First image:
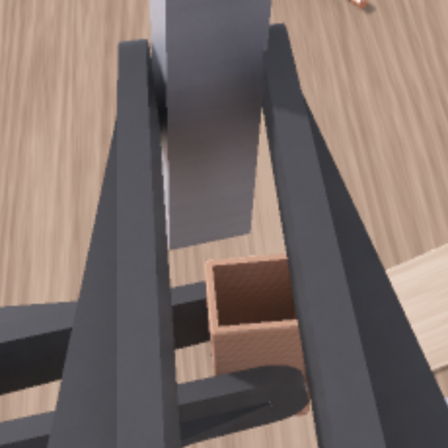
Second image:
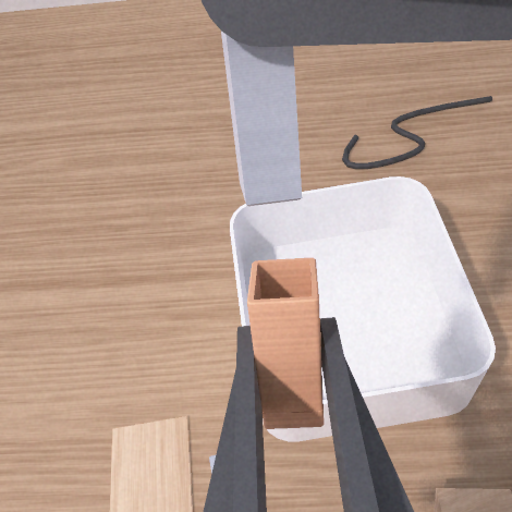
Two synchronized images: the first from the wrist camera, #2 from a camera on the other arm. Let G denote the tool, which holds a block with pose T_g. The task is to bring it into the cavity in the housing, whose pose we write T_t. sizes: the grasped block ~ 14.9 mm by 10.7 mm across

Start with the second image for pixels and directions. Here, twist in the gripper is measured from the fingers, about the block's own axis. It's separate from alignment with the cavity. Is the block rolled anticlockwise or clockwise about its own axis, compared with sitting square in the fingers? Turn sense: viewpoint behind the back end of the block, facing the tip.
Anticlockwise
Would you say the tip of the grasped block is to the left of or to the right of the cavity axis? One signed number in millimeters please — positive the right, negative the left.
-1.4
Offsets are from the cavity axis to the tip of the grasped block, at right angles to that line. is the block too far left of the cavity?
yes
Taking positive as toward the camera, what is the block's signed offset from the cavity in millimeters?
+10.2 mm
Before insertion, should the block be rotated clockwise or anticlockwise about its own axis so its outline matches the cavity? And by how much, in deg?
Clockwise, 10 degrees
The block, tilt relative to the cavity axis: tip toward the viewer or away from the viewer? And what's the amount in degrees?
Toward, 3 degrees
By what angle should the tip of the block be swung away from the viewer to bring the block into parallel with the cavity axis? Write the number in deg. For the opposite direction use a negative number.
3
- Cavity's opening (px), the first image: x=259, y=291
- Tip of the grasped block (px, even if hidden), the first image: x=202, y=219
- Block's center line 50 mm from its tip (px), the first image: x=208, y=19
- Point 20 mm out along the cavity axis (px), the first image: x=259, y=236
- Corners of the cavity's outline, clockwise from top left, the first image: x=212, y=265, x=298, y=257, x=309, y=318, x=218, y=326
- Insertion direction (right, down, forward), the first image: [0.06, 0.71, 0.70]
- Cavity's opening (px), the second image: x=283, y=278
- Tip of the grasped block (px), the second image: x=269, y=192
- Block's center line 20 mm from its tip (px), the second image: x=259, y=83
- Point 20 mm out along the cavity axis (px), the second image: x=276, y=201
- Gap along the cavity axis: 26.1 mm
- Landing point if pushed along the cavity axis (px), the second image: x=279, y=301
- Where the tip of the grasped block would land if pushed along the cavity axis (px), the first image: x=208, y=292
